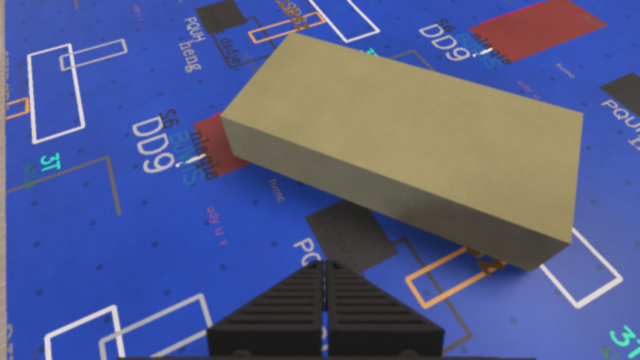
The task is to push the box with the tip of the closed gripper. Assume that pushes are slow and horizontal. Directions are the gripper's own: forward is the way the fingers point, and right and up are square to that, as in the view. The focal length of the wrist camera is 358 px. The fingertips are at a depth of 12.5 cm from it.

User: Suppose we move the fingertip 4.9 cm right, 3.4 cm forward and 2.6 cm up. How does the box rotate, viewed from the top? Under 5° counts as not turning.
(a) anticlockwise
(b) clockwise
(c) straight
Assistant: a
